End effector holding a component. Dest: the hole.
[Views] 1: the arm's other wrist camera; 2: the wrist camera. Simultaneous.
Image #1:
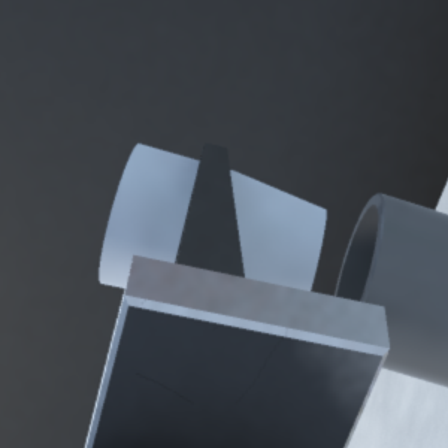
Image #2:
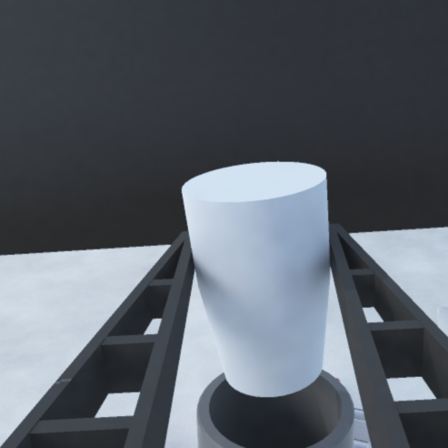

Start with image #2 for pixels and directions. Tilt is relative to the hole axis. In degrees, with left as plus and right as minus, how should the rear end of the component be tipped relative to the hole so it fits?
-5°
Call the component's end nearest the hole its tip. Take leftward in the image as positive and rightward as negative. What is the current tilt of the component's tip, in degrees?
-5°
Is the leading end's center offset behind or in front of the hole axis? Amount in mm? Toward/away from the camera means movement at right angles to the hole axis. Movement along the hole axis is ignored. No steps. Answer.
0.2 mm behind
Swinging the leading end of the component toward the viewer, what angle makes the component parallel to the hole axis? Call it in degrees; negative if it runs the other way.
-1
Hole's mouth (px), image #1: (354, 271)
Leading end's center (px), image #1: (314, 259)
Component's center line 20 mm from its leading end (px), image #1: (208, 233)
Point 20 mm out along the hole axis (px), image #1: (251, 239)
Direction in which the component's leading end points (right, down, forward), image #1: [0.97, 0.24, 0.01]
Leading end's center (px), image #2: (273, 365)
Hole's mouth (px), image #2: (275, 403)
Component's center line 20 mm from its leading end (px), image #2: (263, 266)
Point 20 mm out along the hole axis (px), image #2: (274, 306)
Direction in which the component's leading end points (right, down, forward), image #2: [0.10, 0.98, 0.16]
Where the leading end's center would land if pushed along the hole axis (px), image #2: (274, 402)
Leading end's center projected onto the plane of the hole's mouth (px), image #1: (354, 271)
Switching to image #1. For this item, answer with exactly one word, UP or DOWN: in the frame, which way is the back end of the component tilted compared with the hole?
DOWN
